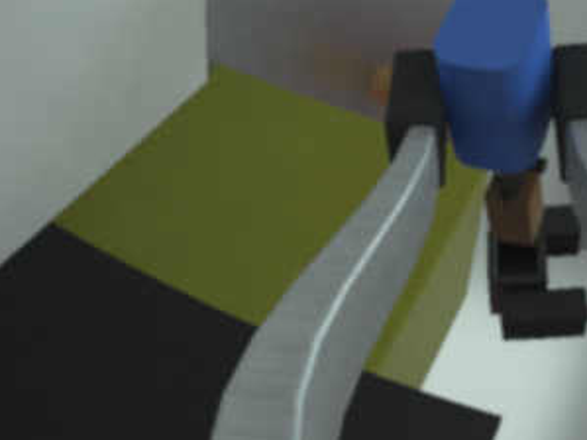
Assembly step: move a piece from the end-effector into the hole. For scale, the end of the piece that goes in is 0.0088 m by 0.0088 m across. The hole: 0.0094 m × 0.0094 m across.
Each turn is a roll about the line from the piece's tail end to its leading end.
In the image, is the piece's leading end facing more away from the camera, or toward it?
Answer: away
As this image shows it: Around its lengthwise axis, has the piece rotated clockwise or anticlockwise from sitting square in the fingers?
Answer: clockwise
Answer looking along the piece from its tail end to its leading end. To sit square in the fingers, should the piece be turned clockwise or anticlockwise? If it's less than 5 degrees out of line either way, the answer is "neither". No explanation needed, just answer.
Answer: anticlockwise
